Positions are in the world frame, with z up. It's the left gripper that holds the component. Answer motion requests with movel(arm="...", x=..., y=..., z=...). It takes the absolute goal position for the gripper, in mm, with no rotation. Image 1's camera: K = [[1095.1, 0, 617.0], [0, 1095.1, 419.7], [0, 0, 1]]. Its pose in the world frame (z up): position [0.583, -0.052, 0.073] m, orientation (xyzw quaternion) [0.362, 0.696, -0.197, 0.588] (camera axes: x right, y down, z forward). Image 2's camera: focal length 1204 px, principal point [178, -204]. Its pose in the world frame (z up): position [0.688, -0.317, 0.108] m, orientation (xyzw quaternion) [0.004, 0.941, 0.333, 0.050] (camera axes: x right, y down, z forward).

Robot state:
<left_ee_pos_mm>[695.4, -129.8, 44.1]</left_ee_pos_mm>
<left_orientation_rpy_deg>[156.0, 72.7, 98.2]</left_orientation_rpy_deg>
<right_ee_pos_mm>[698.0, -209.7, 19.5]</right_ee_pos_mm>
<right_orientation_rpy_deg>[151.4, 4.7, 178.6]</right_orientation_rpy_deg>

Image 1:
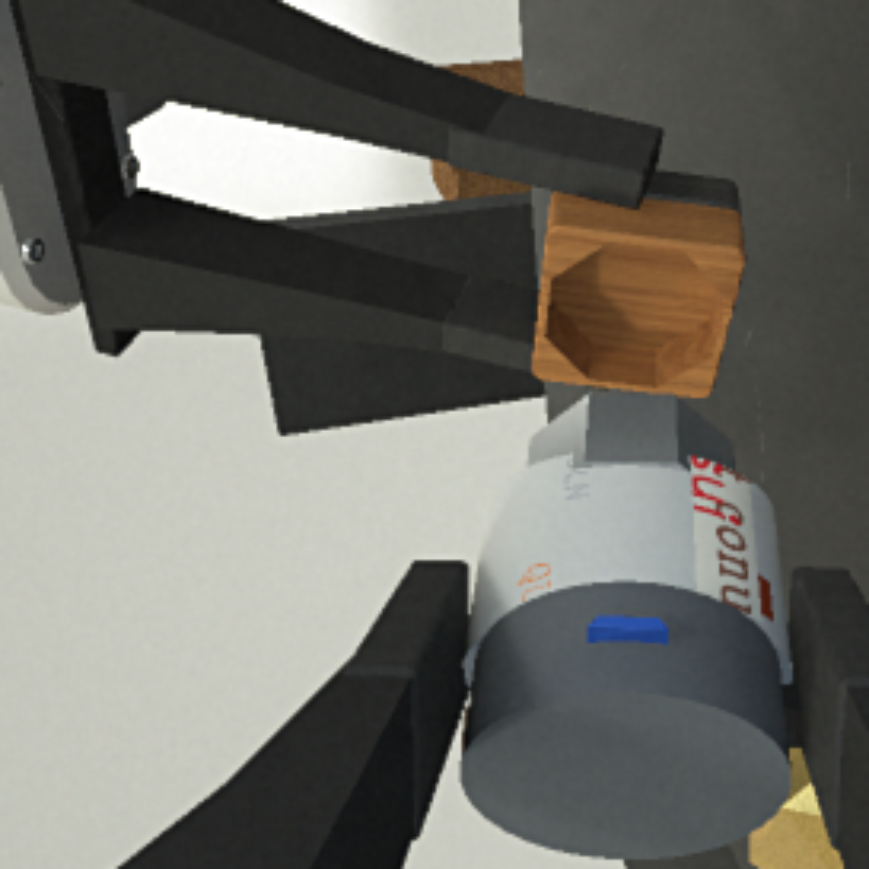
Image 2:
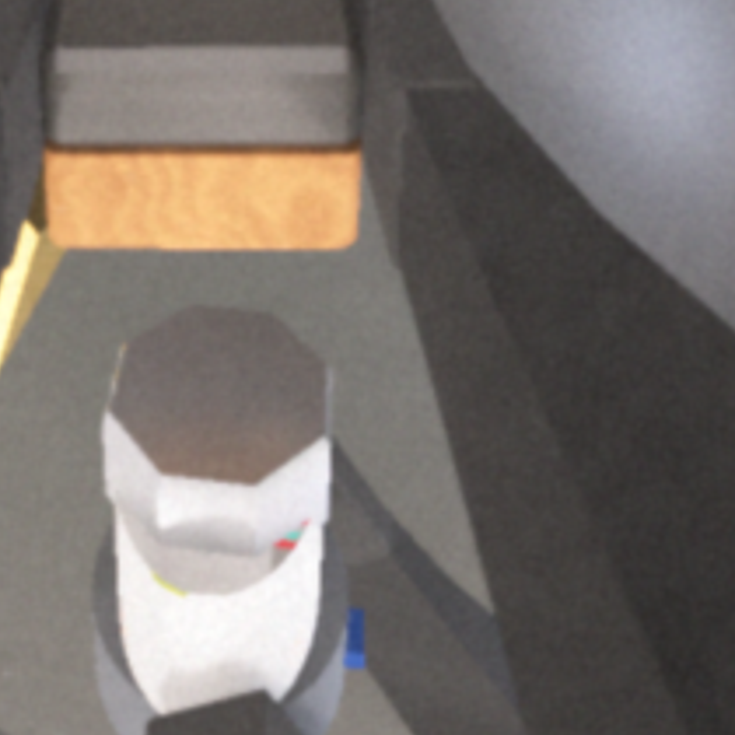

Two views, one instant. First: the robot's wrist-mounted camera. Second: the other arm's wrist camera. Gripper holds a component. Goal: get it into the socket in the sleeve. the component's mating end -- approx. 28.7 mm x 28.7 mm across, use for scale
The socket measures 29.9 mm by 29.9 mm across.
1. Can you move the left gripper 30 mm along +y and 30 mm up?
movel(arm="left", x=695.4, y=-99.8, z=74.1)

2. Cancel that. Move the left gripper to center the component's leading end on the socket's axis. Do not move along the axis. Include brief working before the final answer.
Now at [695.4, -129.8, 44.1]
Move by [2.2, 0.0, -0.2]
x: 695.4 + 2.2 = 697.6
y: -129.8 + 0.0 = -129.8
z: 44.1 - 0.2 = 43.9
So: movel(arm="left", x=697.6, y=-129.8, z=43.9)
